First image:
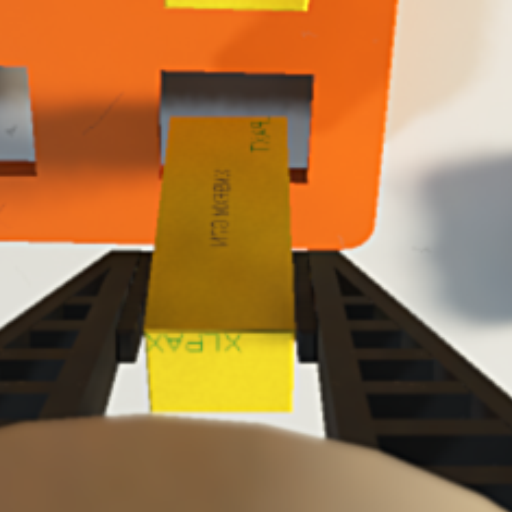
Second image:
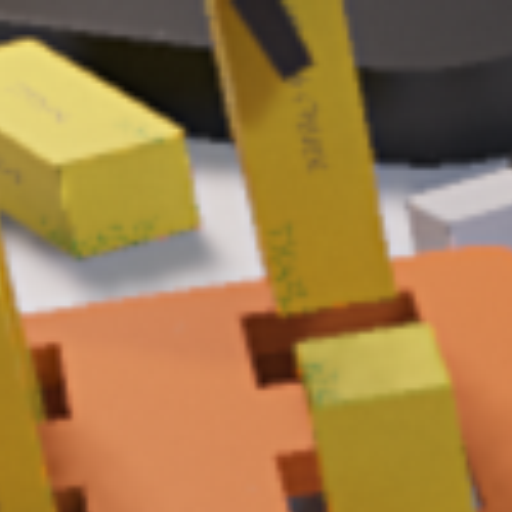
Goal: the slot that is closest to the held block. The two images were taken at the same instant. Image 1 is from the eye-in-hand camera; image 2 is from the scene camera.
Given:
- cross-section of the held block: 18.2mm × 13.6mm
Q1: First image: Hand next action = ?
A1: It's lined up and straight, so slide it straight in.
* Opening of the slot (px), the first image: (234, 128)
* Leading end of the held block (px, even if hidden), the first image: (229, 153)
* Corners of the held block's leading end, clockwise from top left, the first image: (172, 117), (284, 117), (283, 187), (176, 187)
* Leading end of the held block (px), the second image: (329, 282)
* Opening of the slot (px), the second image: (335, 338)
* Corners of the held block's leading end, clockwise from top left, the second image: (264, 266), (373, 249), (394, 298), (282, 316)
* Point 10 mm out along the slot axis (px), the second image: (319, 257)
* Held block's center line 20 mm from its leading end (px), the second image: (296, 117)
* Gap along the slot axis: 7.2 mm
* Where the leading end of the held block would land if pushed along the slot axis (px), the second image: (340, 339)
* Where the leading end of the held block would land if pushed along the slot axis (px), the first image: (230, 131)
